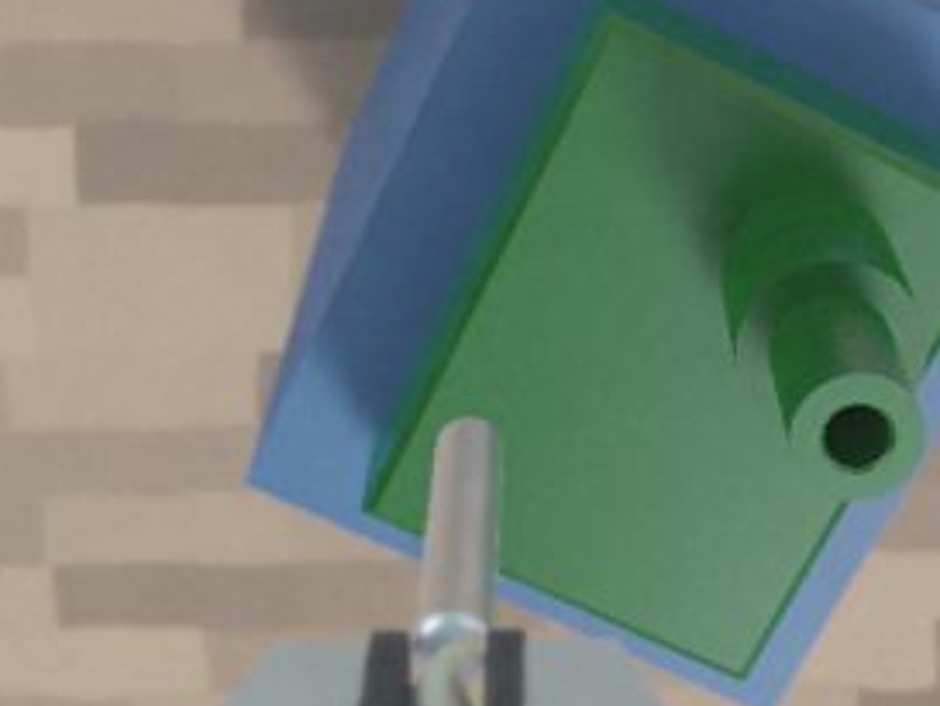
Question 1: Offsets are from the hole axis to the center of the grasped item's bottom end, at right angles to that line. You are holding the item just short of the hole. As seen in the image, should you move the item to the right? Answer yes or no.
Yes

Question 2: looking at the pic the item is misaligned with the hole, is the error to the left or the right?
to the left

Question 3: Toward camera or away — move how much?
7 mm away from the camera.

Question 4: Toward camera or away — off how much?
7 mm toward the camera.
